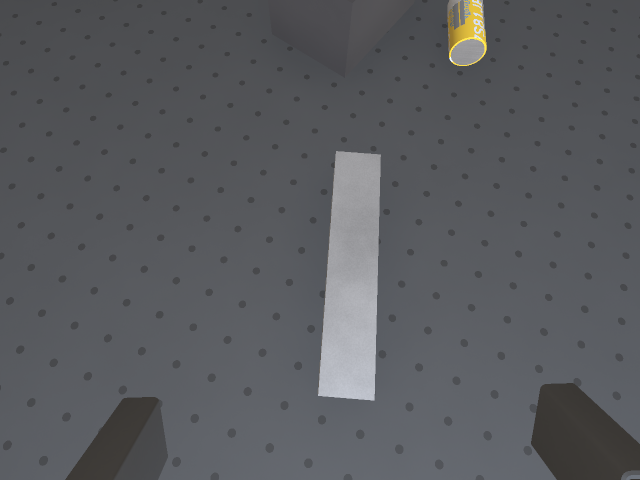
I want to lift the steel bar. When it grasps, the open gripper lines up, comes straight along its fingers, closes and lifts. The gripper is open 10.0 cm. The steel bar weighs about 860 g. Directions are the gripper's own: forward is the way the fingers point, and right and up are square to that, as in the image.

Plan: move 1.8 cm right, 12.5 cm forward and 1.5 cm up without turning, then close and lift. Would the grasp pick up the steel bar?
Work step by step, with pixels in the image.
Open fingertips: (273, 243) and (442, 239)
Their height above the table: 1.8 cm
Way in: clear.
The fingers overlap it by 2.0 cm from their tips.
Width at the pads: 2.9 cm
Once gripped, the pads press on it head-on.
Weight: about 860 g
Center of mass: (350, 268)
The pads can hold that.
Answer: Yes.

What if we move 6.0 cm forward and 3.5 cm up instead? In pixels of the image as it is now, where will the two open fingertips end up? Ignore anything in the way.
(210, 240) and (458, 235)
